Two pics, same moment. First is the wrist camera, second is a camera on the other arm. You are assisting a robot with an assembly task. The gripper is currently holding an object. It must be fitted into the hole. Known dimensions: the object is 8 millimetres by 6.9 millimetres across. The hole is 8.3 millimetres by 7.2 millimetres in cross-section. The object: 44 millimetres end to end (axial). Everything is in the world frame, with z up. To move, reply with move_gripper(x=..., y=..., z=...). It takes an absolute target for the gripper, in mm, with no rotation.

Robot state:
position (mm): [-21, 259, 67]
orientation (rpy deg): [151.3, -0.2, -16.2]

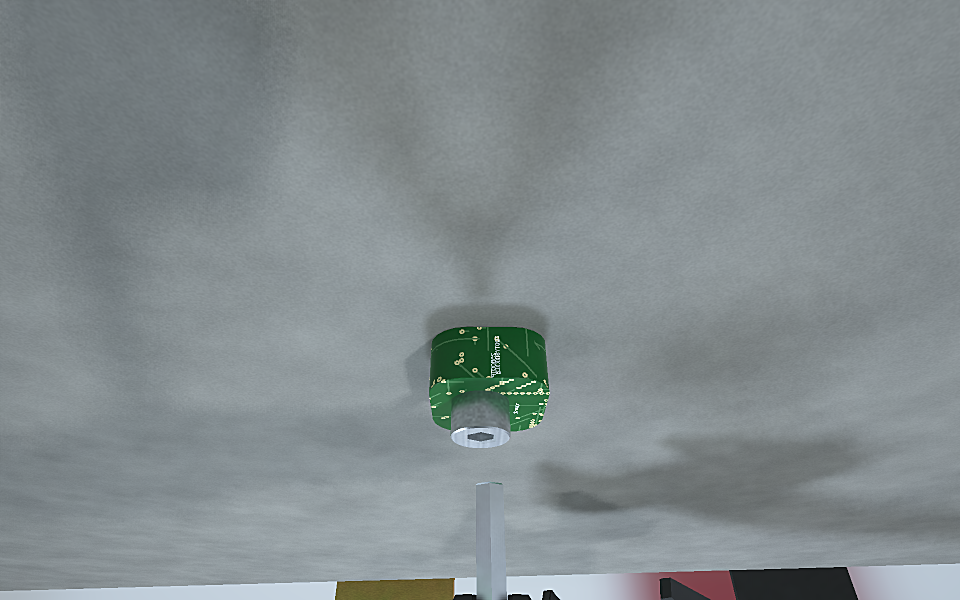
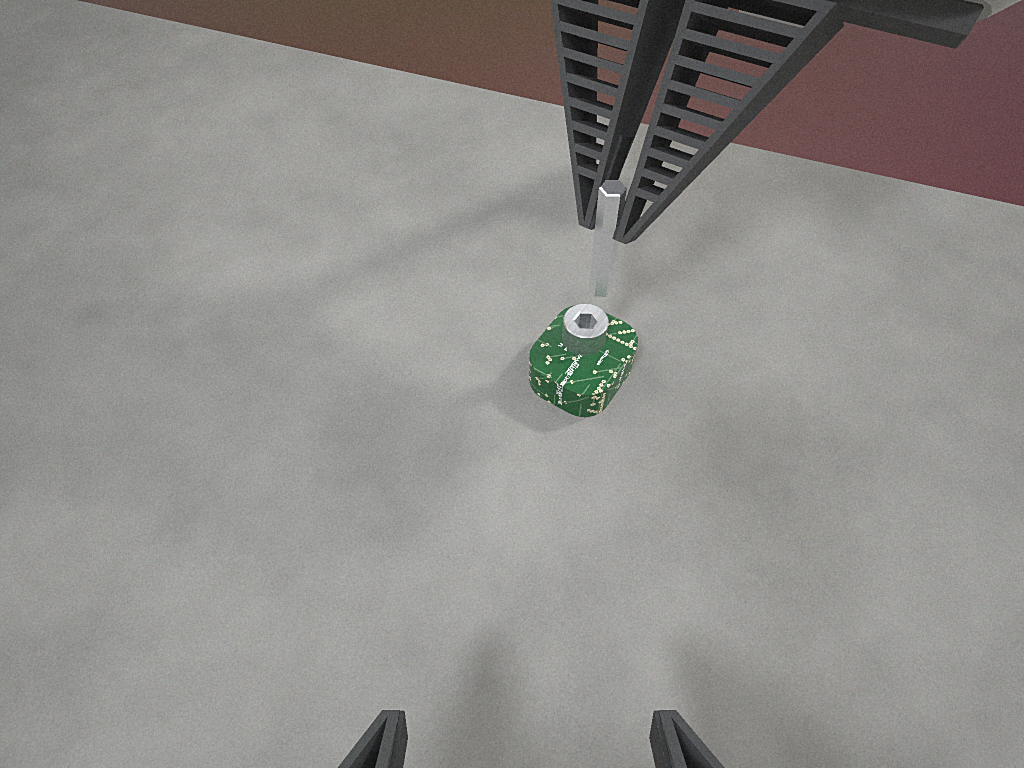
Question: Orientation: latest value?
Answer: [151.3, -0.2, -16.2]

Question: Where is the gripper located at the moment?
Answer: [-21, 259, 67]

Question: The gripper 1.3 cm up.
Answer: move_gripper(x=-21, y=259, z=80)
